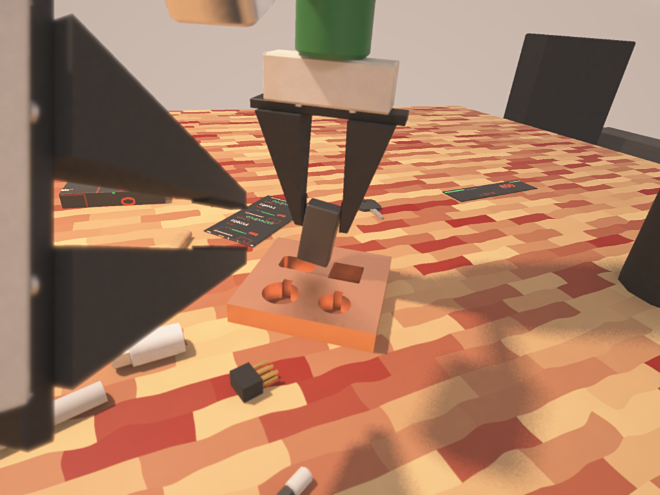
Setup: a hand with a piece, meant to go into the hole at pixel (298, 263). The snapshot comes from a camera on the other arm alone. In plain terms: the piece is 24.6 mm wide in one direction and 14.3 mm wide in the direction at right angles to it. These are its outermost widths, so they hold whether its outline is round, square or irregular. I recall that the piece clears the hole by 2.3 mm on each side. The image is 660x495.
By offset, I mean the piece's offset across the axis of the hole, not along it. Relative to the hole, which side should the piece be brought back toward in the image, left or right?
Left

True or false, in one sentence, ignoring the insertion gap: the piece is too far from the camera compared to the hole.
False, it is not too far from the camera.

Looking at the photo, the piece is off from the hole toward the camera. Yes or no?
Yes

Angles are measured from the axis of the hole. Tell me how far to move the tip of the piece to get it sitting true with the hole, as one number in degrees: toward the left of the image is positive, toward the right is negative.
-7.5°
